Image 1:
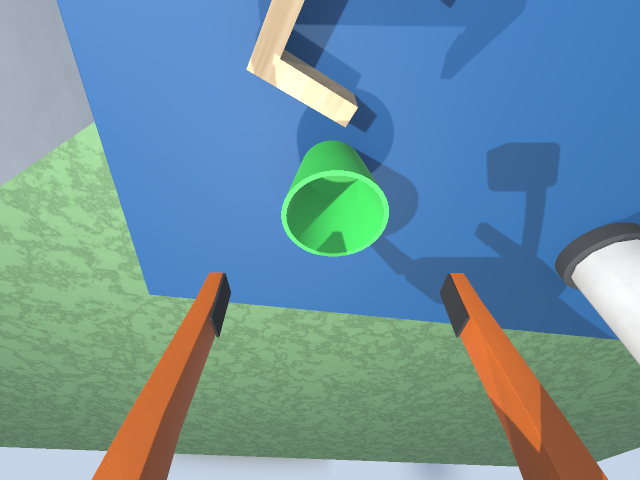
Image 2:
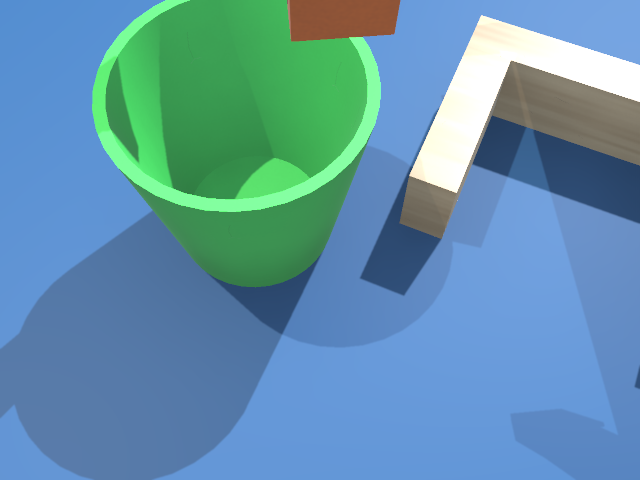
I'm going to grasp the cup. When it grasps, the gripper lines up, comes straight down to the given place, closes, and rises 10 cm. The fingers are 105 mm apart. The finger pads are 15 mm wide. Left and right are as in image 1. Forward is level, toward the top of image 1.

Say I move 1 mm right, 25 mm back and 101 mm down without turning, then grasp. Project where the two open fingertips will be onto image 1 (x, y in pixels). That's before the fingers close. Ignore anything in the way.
(264, 204) and (397, 204)

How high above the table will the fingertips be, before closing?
48 mm

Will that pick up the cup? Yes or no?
Yes

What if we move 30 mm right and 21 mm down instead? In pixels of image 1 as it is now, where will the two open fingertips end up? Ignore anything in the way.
(292, 252) and (486, 252)

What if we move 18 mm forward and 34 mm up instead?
(198, 322) and (484, 322)

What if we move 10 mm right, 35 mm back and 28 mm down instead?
(265, 284) and (430, 284)

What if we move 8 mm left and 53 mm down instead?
(233, 217) and (403, 217)

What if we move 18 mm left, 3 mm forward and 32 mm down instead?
(207, 235) and (394, 236)

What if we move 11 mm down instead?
(233, 265) and (436, 266)

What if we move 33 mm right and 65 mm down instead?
(301, 204) and (462, 205)
